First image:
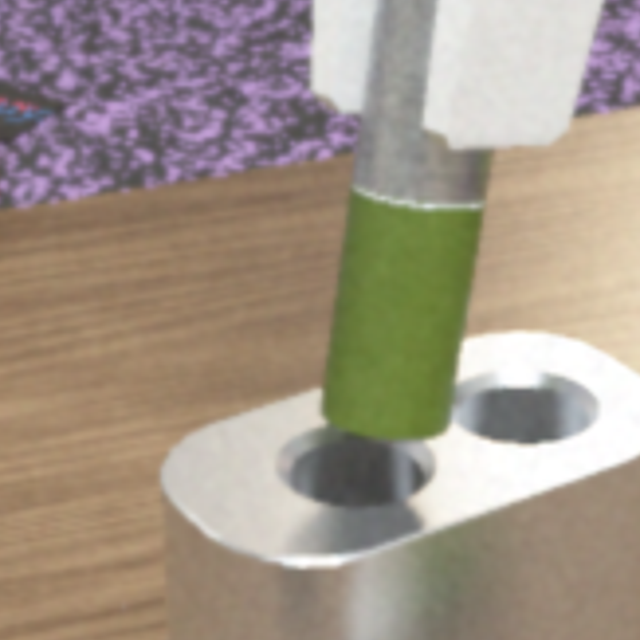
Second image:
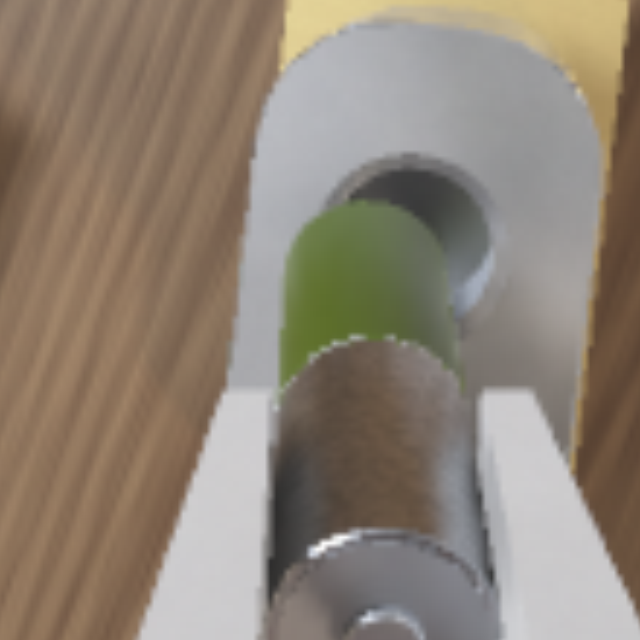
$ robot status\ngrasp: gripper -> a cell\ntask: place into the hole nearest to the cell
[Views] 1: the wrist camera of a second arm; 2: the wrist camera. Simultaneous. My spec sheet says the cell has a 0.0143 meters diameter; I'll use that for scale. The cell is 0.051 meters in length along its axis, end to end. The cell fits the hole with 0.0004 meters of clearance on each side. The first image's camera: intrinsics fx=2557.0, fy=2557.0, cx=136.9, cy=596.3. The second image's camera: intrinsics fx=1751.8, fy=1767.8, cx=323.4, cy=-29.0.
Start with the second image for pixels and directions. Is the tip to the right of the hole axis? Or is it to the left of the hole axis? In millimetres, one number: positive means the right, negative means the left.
-3.6
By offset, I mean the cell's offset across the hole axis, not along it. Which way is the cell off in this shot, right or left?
It's off to the left.
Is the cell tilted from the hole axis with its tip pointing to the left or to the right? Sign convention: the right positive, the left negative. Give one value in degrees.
-5.8
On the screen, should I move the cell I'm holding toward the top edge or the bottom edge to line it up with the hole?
top
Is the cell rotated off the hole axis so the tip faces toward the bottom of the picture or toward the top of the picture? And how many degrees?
14.5° up
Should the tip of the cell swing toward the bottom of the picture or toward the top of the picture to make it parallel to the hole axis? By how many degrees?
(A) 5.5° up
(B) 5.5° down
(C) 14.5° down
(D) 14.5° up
C
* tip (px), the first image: [384, 422]
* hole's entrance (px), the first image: [356, 463]
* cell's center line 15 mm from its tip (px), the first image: [404, 288]
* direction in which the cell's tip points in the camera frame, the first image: [-0.11, 0.93, 0.36]
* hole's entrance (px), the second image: [410, 253]
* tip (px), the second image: [365, 275]
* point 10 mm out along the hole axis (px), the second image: [403, 274]
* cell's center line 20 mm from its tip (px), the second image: [371, 389]
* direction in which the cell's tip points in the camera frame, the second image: [0.00, -0.26, 0.96]
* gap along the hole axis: 6.6 mm
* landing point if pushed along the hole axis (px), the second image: [370, 262]
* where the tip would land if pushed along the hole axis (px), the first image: [383, 474]
